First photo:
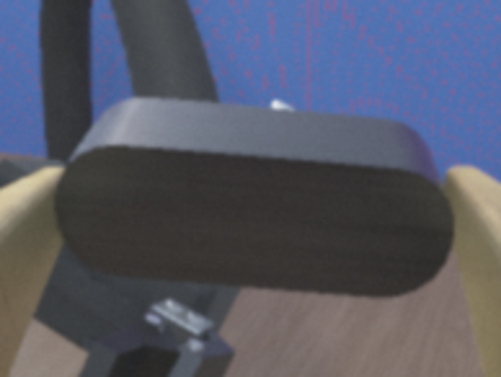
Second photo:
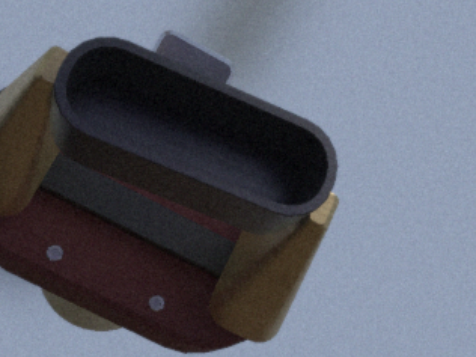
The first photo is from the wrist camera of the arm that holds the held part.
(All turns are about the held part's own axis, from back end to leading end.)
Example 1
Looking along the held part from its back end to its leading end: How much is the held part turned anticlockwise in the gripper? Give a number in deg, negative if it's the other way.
-5.4
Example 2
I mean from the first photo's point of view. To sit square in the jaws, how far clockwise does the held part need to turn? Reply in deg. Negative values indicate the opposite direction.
-5.4
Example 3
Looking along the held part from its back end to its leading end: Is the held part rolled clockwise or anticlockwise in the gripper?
Clockwise
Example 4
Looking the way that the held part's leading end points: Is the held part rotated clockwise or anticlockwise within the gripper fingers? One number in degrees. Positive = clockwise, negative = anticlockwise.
5.4
